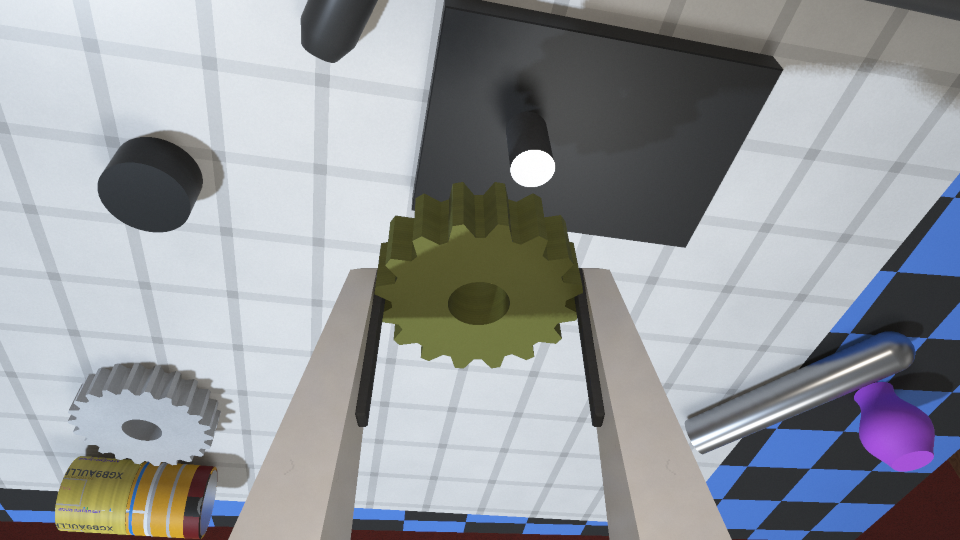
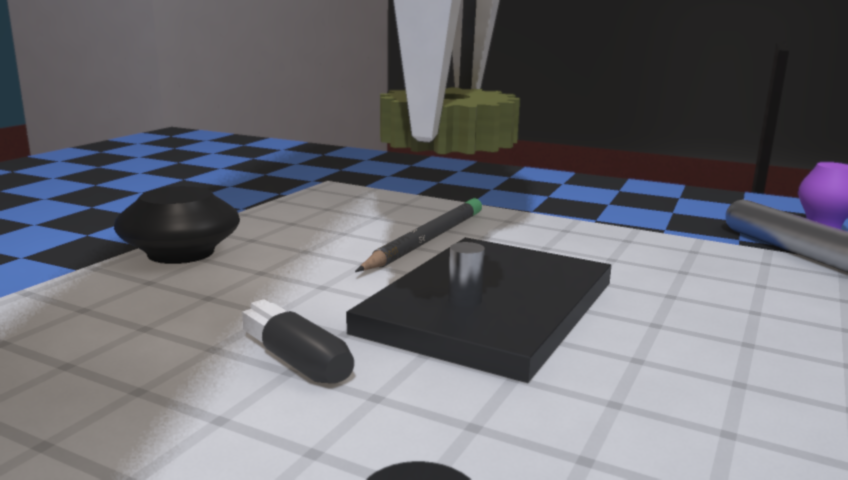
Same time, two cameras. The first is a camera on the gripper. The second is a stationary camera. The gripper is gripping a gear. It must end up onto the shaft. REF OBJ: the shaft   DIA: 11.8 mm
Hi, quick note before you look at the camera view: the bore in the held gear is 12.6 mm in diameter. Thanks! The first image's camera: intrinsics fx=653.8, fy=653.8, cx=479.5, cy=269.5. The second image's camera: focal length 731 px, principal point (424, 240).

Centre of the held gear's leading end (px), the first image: (477, 260)
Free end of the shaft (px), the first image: (532, 168)
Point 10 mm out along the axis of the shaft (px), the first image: (536, 191)
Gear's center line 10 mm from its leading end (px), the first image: (478, 293)
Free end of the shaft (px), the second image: (467, 247)
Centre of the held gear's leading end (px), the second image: (448, 139)
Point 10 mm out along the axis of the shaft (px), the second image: (468, 219)
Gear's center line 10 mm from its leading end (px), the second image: (449, 106)
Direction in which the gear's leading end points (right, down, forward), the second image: [-0.02, 0.95, 0.32]
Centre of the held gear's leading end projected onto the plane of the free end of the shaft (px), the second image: (444, 261)
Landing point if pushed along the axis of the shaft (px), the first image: (472, 157)
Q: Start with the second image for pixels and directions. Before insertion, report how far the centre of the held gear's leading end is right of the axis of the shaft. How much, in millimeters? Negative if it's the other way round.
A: -7.5
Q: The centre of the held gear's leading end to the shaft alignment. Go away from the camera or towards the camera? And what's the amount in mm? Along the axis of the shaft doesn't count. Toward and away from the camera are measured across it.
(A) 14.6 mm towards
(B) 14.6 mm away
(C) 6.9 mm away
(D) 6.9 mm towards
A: B
